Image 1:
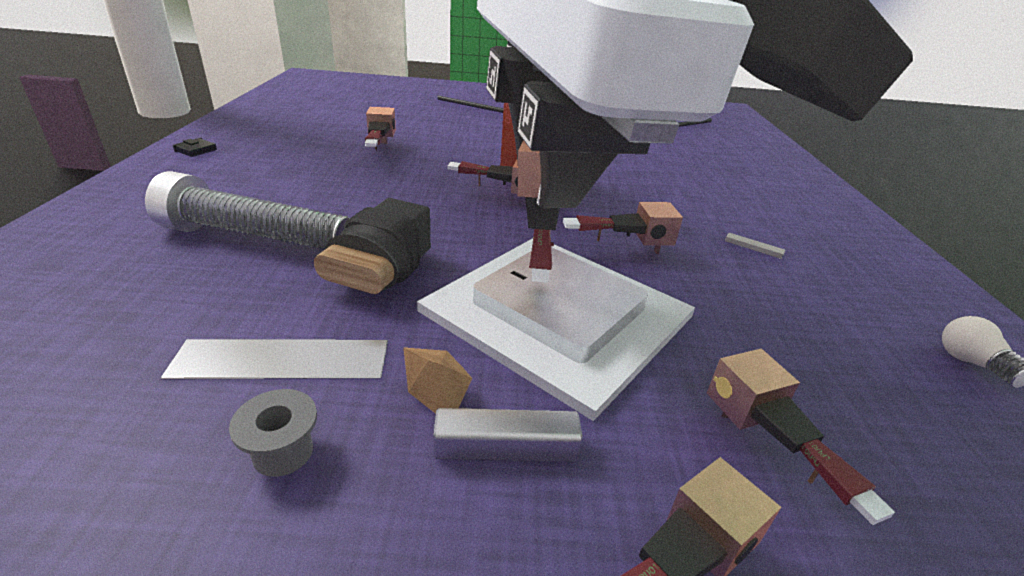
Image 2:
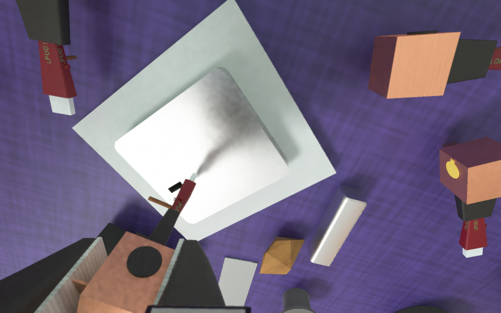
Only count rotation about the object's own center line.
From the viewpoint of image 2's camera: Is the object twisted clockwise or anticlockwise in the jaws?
clockwise
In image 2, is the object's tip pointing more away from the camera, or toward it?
away
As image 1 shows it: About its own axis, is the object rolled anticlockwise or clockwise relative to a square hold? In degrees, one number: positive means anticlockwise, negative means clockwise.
-24.6
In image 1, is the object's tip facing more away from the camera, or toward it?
away
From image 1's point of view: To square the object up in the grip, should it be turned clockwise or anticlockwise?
anticlockwise
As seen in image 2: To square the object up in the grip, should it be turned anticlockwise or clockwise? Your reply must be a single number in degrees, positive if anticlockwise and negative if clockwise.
+24.6
